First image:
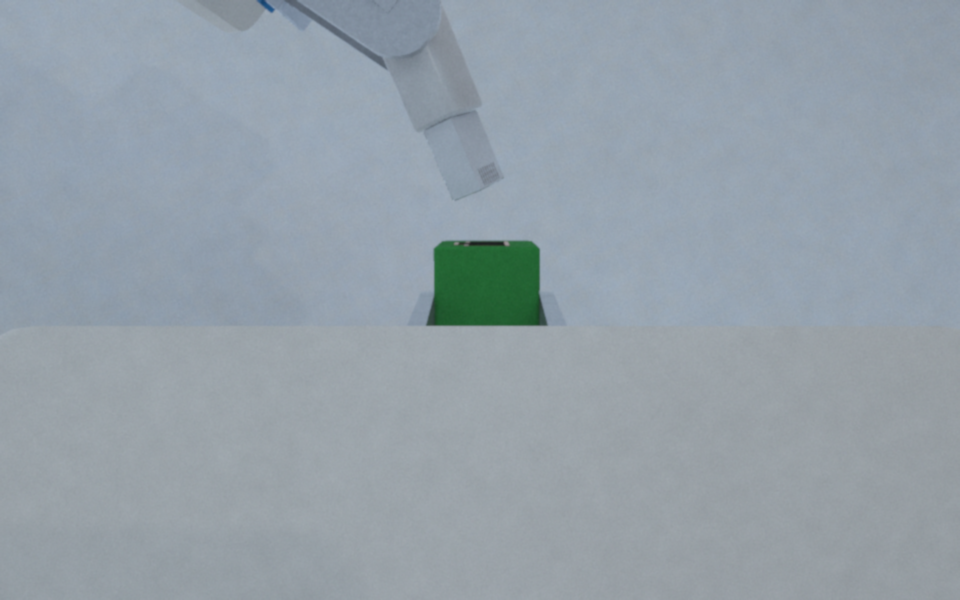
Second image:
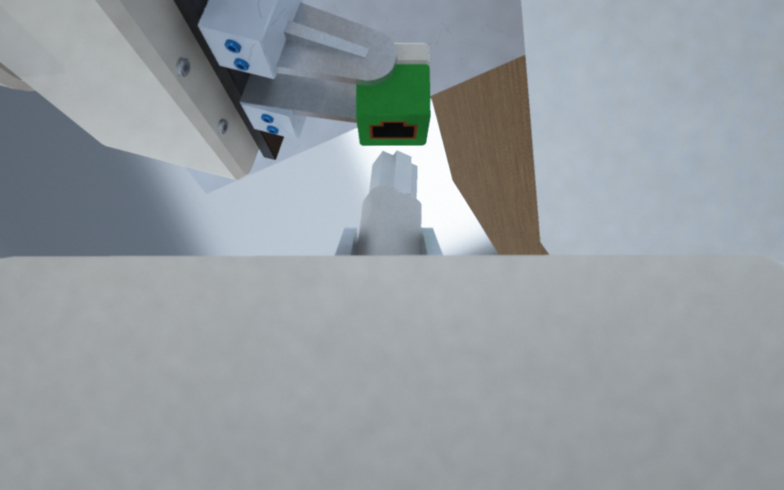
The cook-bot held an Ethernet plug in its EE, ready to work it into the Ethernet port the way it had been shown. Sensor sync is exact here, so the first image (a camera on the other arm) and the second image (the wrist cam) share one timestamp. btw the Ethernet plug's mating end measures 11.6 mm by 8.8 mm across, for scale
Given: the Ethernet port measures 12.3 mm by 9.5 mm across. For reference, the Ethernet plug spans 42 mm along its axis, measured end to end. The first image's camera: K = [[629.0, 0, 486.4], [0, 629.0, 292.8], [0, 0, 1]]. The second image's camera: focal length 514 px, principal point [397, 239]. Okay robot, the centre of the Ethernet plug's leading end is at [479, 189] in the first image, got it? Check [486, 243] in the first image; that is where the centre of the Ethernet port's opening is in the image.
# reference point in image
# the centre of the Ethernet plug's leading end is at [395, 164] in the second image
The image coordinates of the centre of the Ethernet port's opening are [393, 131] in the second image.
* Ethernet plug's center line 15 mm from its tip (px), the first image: [450, 119]
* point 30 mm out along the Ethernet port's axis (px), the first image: [486, 93]
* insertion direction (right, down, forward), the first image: [0.00, 0.99, 0.14]
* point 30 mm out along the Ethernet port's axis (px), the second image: [394, 229]
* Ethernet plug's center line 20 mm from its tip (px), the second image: [391, 217]
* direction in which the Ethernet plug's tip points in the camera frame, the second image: [0.05, -0.79, 0.61]
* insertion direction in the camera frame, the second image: [-0.01, -0.97, 0.25]
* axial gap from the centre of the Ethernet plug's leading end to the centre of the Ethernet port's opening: 11.0 mm
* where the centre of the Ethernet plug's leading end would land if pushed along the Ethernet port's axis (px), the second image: [394, 129]
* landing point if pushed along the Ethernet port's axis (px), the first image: [479, 243]

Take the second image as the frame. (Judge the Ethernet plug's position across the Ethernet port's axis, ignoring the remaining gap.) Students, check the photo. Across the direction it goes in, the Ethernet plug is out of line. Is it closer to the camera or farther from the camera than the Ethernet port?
Closer

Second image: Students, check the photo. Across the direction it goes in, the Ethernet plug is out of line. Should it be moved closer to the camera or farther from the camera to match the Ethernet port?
Farther

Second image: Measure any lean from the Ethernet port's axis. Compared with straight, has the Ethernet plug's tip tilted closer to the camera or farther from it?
Farther from the camera.

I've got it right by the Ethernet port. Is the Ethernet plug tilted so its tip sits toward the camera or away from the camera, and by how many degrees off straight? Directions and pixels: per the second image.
Tip away from the camera, 23°

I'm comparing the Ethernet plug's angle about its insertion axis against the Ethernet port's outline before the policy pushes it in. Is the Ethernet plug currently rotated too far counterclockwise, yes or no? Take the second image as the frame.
No.

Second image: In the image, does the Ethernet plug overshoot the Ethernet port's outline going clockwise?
Yes.

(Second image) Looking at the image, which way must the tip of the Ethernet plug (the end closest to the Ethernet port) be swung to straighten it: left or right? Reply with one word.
left

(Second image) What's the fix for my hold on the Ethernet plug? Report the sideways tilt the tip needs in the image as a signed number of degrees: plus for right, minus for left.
-3°
